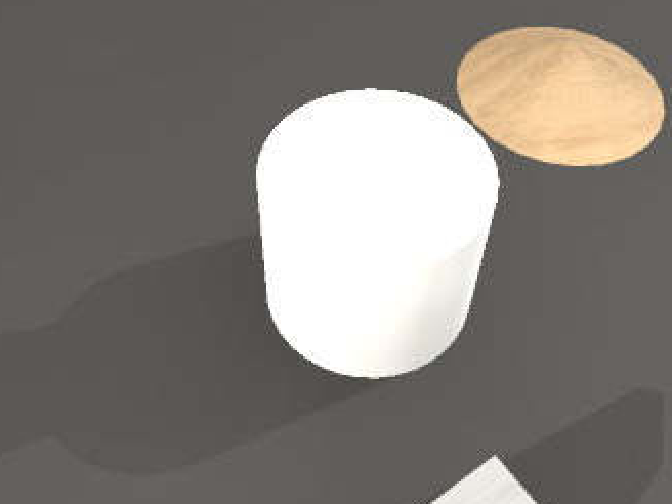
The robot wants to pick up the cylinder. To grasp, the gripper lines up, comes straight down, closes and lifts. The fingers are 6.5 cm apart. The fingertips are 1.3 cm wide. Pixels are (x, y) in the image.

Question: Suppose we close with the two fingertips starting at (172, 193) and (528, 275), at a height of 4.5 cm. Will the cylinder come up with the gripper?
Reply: No.
